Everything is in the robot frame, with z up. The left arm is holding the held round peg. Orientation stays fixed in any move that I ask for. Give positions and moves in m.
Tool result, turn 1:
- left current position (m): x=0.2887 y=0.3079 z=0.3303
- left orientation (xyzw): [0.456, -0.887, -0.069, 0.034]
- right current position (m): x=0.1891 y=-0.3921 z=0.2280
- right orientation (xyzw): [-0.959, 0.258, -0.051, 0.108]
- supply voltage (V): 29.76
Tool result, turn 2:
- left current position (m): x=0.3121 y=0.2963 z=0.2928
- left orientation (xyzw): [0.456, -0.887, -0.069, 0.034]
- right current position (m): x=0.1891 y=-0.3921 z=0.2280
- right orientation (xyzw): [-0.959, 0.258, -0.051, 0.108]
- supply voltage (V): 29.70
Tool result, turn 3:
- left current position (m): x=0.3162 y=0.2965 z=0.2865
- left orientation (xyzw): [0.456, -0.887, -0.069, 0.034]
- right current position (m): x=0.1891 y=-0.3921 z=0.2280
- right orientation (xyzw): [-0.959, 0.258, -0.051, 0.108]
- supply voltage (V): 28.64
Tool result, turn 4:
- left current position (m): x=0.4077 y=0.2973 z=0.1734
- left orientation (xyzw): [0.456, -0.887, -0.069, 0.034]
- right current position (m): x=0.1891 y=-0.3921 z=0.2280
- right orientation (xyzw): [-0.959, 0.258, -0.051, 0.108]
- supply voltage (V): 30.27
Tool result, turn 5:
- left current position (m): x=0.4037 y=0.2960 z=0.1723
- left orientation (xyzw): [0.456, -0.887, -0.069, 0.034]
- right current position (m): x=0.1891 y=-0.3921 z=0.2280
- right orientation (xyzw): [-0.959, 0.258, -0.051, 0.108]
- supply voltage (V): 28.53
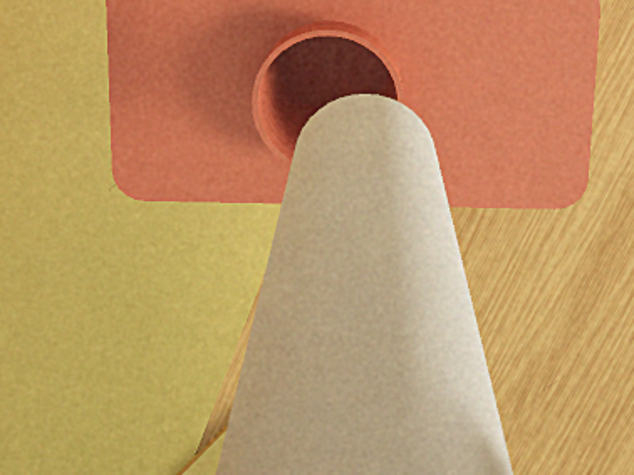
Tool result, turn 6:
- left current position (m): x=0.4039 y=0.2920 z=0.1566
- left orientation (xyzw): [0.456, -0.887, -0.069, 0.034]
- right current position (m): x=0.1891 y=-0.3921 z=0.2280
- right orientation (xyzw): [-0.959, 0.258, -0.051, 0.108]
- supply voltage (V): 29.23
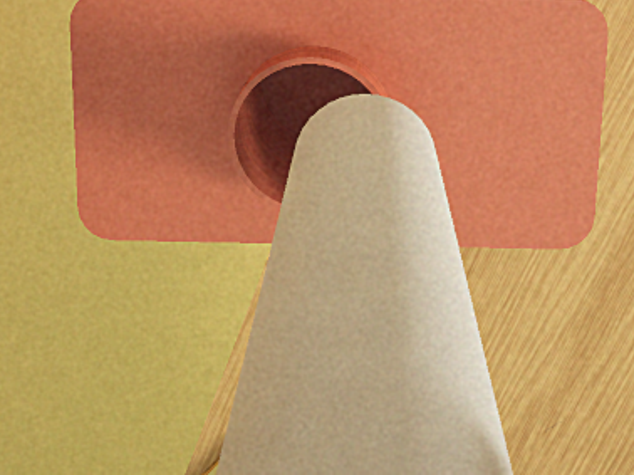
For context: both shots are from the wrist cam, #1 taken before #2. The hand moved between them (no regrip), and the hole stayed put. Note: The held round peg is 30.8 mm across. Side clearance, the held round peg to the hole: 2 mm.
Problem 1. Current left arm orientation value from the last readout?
[0.456, -0.887, -0.069, 0.034]
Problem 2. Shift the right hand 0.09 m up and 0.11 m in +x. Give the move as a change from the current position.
x=0.1100 y=0.0000 z=0.0900
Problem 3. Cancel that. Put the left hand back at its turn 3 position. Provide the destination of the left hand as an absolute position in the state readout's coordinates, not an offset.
x=0.3162 y=0.2965 z=0.2865
